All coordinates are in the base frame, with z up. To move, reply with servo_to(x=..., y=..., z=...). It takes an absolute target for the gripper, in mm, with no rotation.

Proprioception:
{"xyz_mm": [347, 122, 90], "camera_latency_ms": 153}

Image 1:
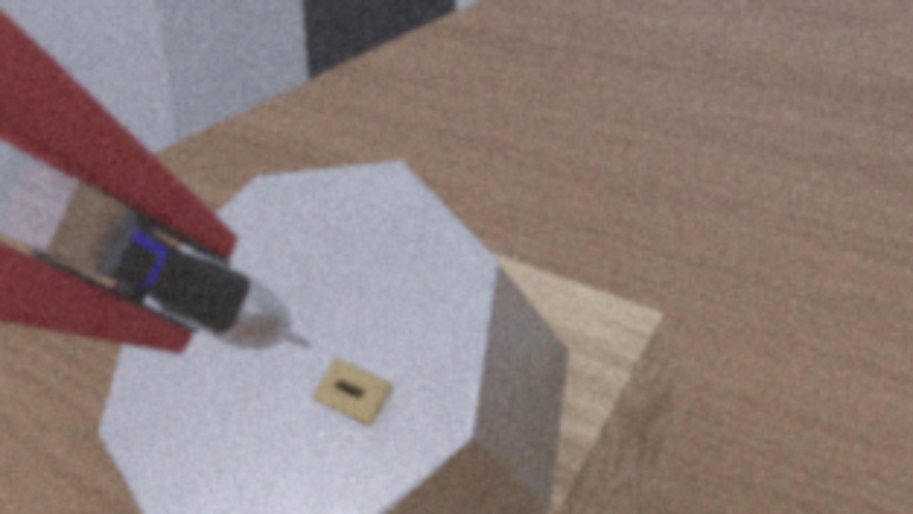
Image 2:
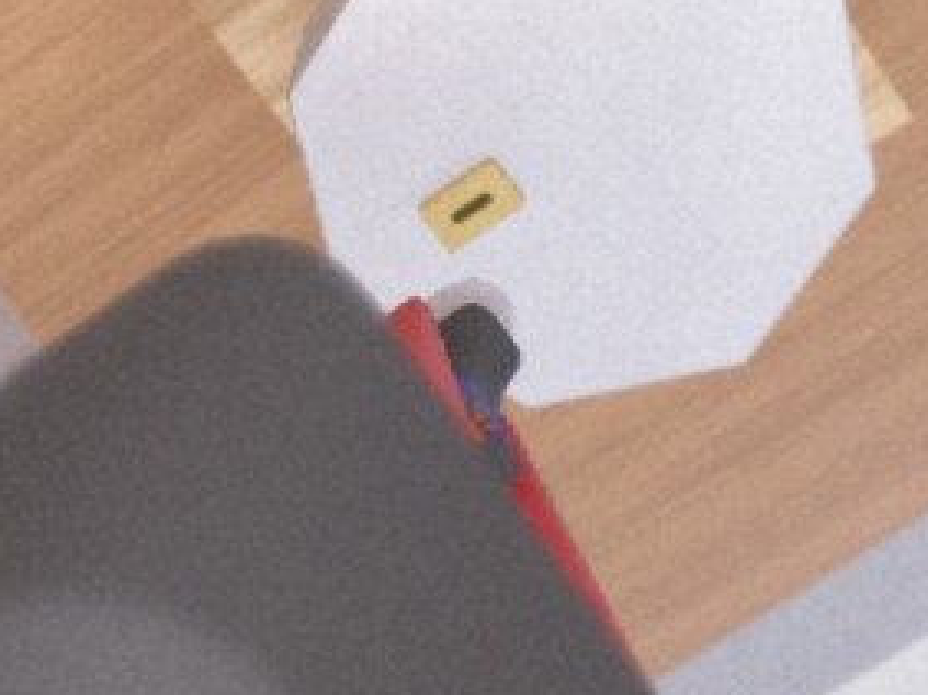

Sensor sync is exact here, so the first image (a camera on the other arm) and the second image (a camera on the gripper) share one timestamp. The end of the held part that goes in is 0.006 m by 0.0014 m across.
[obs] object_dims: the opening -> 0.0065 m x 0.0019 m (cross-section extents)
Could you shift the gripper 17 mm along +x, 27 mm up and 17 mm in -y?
servo_to(x=364, y=105, z=117)
